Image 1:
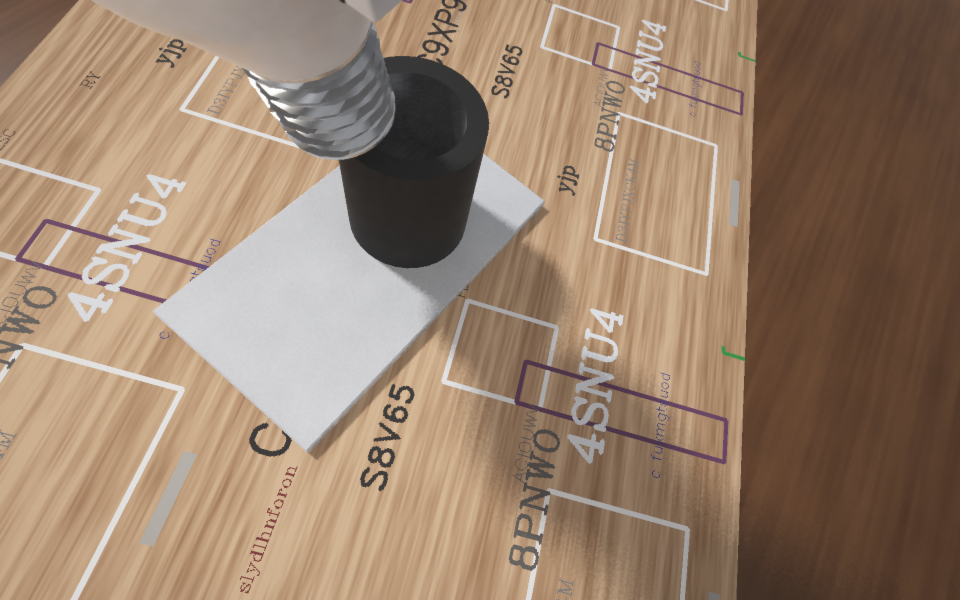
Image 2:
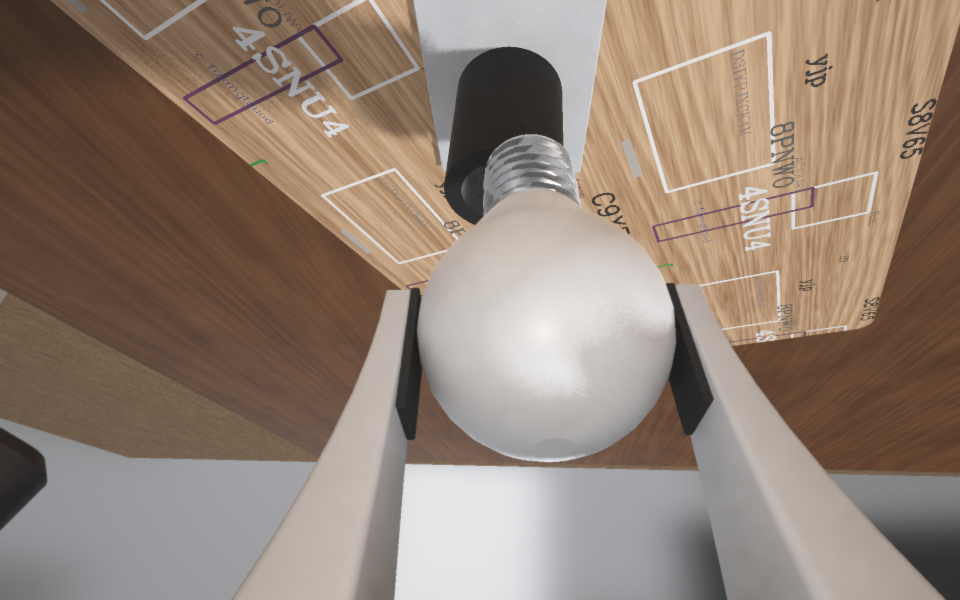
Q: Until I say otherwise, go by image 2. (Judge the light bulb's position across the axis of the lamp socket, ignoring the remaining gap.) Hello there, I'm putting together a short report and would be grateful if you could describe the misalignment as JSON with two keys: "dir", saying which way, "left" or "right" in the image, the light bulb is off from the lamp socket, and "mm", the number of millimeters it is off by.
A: {"dir": "right", "mm": 7.1}

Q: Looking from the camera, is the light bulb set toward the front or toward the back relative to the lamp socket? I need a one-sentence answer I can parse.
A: It is set toward the front.

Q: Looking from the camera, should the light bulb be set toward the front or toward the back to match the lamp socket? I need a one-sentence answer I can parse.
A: It should be set toward the back.

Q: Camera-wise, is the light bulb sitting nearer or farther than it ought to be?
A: nearer

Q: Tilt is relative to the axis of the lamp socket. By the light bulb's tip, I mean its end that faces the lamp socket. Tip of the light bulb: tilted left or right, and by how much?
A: Left by 4°

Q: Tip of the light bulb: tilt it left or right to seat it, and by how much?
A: Right by 4°

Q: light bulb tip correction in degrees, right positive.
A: 4

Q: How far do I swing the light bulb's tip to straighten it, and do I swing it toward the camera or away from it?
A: 11°, toward the camera
